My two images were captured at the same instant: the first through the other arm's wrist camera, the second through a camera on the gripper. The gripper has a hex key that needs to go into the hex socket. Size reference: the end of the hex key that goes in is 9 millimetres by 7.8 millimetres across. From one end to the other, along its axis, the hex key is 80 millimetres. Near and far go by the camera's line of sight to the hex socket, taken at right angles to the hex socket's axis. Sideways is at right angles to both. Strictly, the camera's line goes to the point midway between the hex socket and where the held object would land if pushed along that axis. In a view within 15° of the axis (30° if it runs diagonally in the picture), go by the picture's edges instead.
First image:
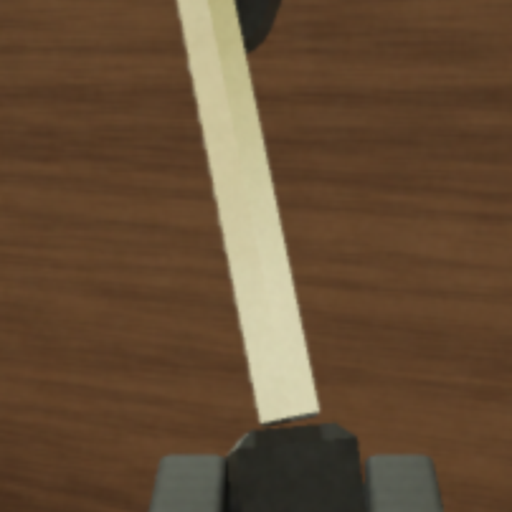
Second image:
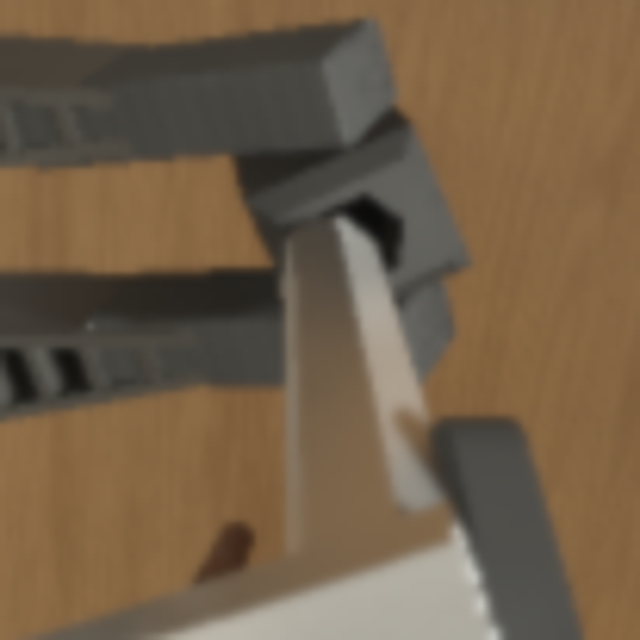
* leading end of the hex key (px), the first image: (289, 422)
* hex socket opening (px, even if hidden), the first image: (285, 431)
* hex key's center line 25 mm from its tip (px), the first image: (252, 239)
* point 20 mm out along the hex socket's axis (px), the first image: (271, 286)
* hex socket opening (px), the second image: (359, 240)
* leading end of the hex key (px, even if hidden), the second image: (328, 259)
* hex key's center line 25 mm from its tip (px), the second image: (339, 328)
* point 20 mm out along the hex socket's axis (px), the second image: (394, 308)
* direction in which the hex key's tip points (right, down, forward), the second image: [0.08, -0.24, 0.97]
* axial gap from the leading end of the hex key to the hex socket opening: 0.8 mm
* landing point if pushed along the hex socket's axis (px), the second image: (327, 256)
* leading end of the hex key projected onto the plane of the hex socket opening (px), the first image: (290, 428)
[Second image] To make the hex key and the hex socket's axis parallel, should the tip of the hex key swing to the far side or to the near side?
near side
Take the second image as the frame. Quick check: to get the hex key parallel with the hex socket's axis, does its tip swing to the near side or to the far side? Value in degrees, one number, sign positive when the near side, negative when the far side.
6
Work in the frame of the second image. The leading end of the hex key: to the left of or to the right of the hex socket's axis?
left
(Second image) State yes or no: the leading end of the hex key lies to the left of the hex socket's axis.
yes
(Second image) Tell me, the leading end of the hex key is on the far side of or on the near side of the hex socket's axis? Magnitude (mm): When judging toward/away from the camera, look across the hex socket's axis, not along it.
0.1 mm to the far side
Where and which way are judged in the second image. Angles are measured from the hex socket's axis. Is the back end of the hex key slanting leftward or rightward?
It slants leftward.
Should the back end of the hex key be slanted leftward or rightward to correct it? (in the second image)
It should be slanted rightward.
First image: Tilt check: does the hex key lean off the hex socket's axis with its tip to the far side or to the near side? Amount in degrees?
4° to the far side
